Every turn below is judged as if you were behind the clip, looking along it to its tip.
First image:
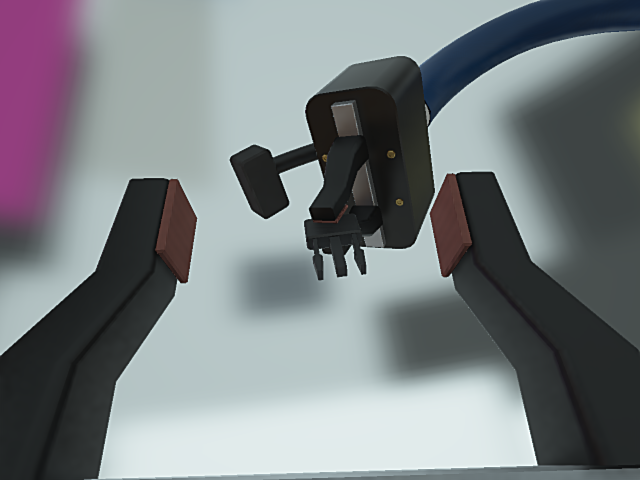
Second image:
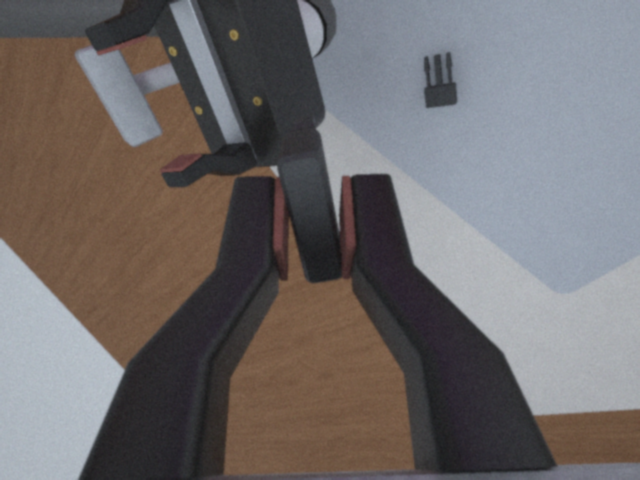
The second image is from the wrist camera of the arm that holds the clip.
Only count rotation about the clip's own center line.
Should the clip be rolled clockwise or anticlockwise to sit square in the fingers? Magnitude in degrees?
10.1° clockwise
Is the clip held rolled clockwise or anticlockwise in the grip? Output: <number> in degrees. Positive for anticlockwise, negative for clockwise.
+10.1
